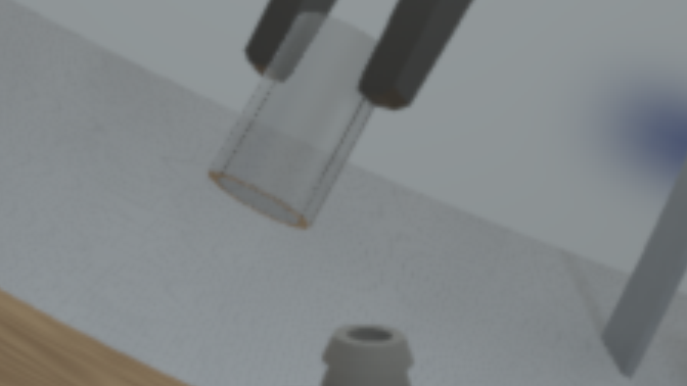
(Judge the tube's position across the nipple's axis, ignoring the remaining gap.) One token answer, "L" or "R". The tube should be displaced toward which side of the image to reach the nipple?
R
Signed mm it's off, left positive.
18.8 mm
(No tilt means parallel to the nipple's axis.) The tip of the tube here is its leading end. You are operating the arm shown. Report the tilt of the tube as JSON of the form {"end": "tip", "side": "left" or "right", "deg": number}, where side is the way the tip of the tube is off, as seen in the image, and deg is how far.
{"end": "tip", "side": "left", "deg": 24.3}
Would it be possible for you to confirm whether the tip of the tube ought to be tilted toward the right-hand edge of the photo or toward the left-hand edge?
It ought to be tilted toward the right-hand edge.
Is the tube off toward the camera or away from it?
away
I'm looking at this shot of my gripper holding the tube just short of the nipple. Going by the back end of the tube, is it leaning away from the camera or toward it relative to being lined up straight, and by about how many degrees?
Away from the camera, 24.2°
